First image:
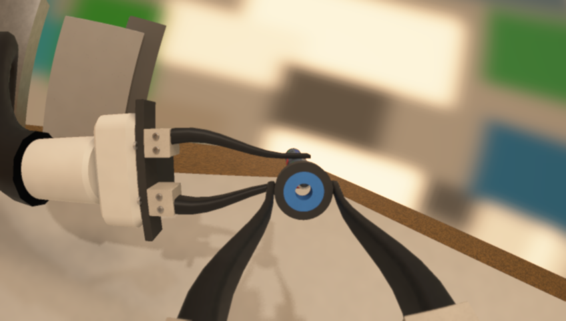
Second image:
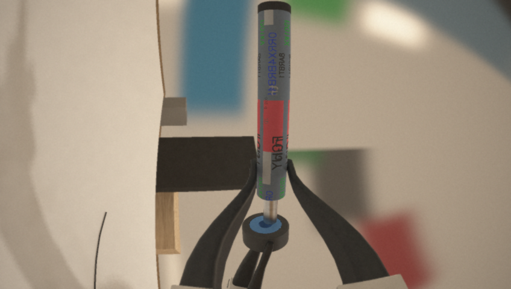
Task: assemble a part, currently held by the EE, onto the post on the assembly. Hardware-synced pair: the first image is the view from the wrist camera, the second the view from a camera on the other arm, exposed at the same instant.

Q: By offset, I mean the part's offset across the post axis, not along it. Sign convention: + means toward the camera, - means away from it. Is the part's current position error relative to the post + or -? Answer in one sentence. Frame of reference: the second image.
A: The error is +.
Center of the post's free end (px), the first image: (304, 182)
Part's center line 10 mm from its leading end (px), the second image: (265, 237)
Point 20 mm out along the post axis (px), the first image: (308, 192)
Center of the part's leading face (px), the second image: (265, 223)
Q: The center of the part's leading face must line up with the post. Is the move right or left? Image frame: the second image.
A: Right
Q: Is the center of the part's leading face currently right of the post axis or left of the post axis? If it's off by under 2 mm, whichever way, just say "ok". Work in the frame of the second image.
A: Left
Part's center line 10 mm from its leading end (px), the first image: (303, 191)
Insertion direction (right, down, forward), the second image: [0.01, -0.96, -0.28]
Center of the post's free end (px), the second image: (269, 222)
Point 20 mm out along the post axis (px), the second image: (268, 247)
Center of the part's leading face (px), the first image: (302, 187)
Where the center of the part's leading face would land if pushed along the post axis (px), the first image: (302, 187)
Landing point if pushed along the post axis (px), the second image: (265, 223)
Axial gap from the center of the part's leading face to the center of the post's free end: 0.6 mm
